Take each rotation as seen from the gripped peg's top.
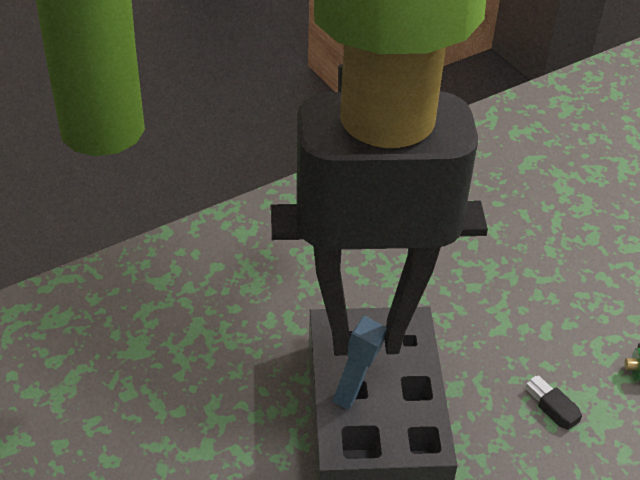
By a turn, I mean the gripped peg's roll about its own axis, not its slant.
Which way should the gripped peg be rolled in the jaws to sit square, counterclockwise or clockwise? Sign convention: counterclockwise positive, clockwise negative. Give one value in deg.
29
